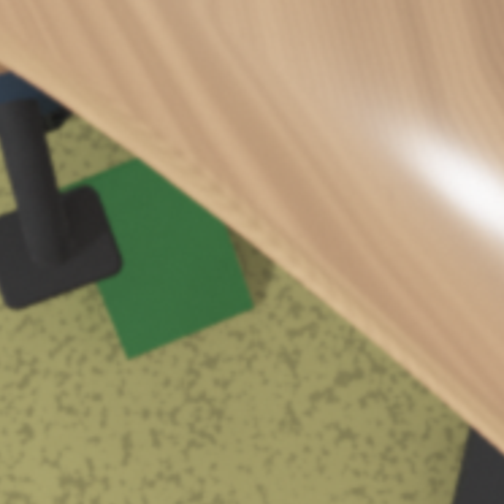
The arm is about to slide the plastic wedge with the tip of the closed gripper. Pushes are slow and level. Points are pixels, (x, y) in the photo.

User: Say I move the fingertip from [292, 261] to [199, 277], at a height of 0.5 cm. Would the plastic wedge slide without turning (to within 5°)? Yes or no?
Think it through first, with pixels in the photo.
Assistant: In the photo, it goes mostly left.
The center of mass is at [150, 231]. Projected to the push's height, it's at [151, 236].
The push's line passes below the center of mass.
Pushing left, below the center of mass, turns it clockwise.
Answer: No
